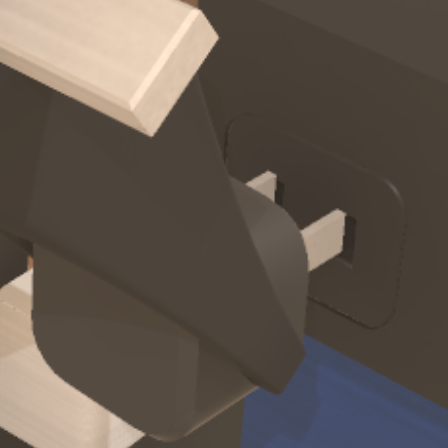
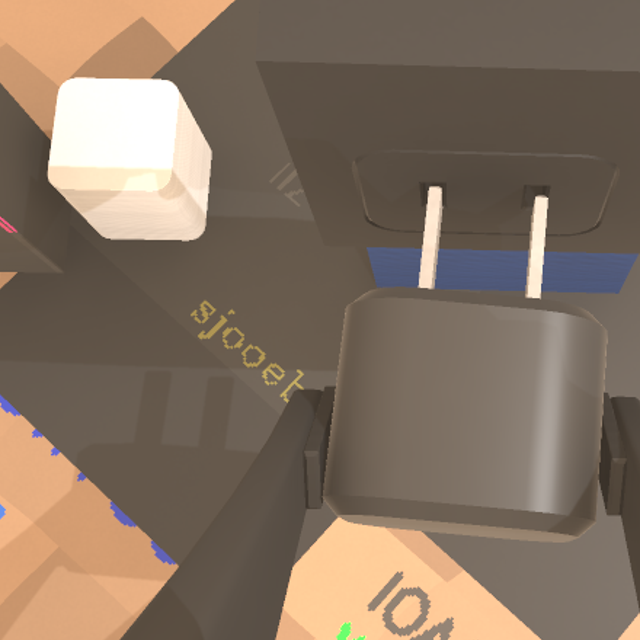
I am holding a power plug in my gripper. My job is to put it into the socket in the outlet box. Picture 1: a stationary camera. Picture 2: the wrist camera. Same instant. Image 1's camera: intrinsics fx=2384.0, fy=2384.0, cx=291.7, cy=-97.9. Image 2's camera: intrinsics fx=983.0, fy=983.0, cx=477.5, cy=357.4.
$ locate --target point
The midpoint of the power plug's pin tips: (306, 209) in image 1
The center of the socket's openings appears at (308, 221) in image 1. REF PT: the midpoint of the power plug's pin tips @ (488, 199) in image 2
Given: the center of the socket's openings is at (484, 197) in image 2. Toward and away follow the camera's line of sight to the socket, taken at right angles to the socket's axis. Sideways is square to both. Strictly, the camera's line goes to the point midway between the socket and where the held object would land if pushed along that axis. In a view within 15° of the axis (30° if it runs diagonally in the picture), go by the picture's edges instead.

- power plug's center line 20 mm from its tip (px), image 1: (208, 268)
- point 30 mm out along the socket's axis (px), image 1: (172, 313)
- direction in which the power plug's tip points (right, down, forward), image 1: [0.66, -0.30, 0.69]
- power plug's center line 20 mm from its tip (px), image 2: (473, 358)
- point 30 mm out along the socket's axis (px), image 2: (479, 434)
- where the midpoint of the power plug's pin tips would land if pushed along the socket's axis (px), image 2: (488, 188)
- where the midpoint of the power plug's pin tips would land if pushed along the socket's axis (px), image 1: (313, 205)
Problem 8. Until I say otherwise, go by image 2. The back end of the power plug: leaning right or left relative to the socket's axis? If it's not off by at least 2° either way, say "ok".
left
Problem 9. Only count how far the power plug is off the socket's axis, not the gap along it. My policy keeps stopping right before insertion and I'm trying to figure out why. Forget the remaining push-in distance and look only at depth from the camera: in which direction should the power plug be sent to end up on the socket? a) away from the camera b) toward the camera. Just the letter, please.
a
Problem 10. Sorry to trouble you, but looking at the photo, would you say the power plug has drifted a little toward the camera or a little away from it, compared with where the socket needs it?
toward
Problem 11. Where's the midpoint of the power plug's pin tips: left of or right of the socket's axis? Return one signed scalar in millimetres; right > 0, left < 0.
0.5
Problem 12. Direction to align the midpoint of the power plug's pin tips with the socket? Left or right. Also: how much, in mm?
0.5 mm left
